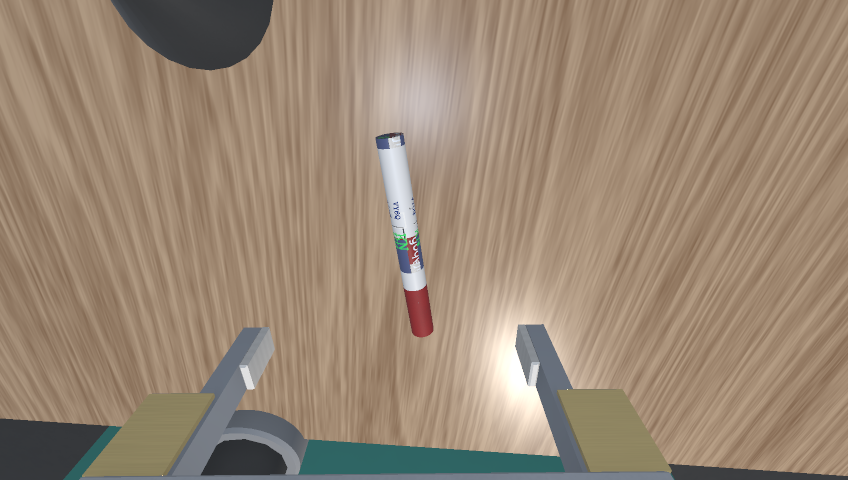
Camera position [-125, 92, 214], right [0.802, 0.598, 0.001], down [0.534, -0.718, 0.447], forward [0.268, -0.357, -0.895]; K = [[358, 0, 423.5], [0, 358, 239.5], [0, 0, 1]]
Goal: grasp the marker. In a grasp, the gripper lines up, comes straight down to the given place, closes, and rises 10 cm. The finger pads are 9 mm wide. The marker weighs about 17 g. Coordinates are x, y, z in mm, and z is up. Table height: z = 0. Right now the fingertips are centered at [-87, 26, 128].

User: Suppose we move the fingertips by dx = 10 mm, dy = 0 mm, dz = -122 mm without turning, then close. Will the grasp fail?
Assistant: No
